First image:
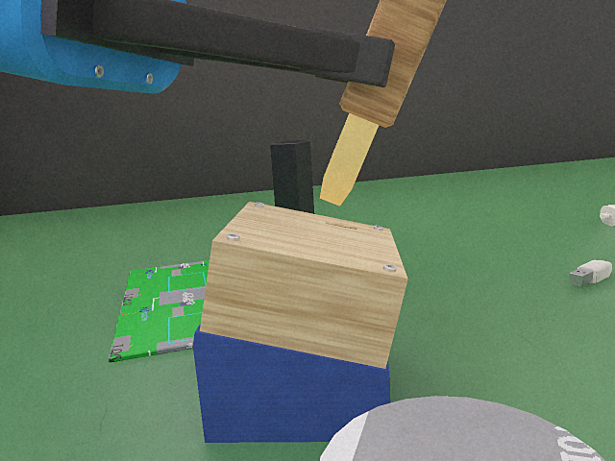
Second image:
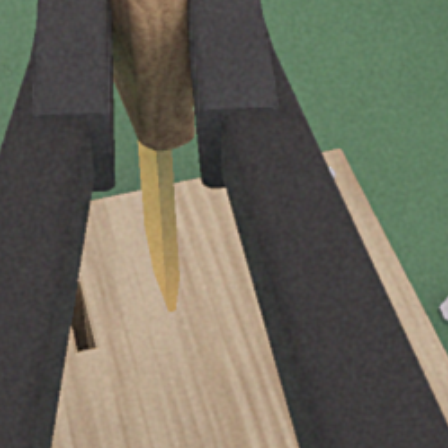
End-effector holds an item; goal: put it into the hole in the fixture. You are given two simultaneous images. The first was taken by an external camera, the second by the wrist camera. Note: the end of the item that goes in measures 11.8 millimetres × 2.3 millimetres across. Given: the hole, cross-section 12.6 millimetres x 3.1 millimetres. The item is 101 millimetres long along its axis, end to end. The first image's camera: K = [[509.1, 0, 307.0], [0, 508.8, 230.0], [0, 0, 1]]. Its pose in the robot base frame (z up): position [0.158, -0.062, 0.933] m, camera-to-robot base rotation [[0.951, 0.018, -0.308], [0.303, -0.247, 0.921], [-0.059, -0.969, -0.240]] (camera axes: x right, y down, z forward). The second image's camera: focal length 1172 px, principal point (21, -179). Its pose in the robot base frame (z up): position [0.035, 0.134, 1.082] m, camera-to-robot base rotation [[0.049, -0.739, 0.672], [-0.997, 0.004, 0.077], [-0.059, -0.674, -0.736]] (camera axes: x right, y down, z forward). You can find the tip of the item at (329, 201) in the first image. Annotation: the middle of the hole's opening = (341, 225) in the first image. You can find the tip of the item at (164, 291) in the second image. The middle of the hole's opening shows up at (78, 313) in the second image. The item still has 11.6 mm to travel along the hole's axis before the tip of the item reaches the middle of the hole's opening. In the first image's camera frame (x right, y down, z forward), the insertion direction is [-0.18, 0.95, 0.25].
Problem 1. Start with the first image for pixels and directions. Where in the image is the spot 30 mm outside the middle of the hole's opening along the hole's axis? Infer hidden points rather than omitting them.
(356, 155)

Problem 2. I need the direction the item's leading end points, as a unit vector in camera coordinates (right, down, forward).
[-0.36, 0.89, 0.28]

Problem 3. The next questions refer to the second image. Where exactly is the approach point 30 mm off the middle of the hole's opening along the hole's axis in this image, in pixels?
(63, 196)

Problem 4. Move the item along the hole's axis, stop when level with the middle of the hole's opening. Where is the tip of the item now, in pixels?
(166, 334)

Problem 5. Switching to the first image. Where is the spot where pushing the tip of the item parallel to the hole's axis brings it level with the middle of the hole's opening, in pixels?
(324, 230)

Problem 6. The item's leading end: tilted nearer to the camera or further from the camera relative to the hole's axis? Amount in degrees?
1.6 deg further

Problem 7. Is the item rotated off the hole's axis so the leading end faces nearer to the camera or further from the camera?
Further

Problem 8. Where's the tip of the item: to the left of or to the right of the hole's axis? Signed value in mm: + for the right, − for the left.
-6.6

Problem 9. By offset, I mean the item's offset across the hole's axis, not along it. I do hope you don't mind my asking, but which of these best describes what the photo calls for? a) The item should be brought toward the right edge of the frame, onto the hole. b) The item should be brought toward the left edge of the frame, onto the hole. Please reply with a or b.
a

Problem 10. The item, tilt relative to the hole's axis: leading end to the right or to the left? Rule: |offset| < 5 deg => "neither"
Left

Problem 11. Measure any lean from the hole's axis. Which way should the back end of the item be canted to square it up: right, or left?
It should be canted left.

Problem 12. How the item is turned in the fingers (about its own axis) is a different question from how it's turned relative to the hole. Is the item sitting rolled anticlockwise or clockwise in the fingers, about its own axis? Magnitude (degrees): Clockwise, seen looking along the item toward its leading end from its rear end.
13.5 deg anticlockwise

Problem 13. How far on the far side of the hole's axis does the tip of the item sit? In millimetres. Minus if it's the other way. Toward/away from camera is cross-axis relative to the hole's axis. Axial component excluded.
-13.4

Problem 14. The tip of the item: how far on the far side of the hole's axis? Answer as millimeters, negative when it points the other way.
-13.4
